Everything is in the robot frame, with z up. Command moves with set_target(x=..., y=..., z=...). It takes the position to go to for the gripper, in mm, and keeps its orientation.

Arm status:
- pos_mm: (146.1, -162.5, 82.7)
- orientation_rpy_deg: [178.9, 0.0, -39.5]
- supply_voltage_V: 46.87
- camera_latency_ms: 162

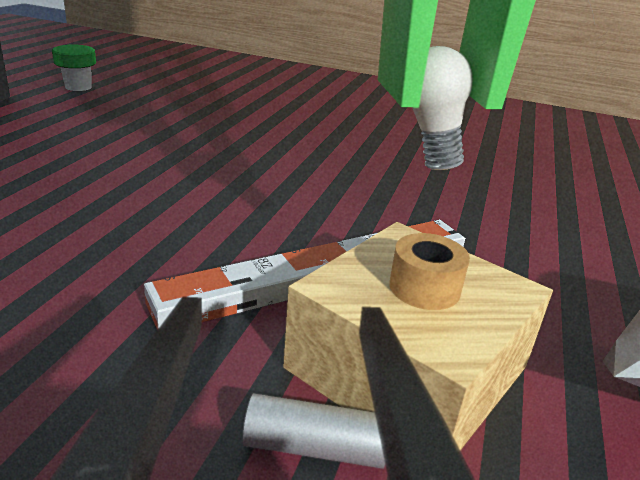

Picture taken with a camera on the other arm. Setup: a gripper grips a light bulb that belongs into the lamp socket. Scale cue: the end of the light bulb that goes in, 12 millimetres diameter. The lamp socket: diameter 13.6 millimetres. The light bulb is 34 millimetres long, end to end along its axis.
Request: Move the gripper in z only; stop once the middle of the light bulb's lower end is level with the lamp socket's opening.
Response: set_target(x=146.1, y=-162.5, z=53.4)
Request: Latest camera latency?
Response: 162 ms
